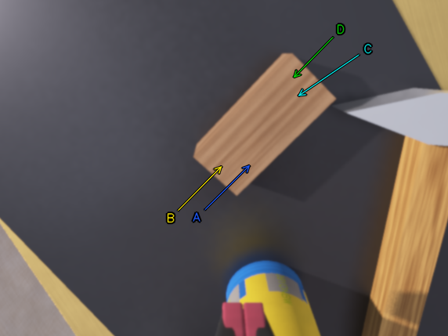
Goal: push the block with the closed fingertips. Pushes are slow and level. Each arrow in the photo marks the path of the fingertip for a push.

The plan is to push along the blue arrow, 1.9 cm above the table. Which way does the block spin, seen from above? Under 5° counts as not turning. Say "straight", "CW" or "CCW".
CCW
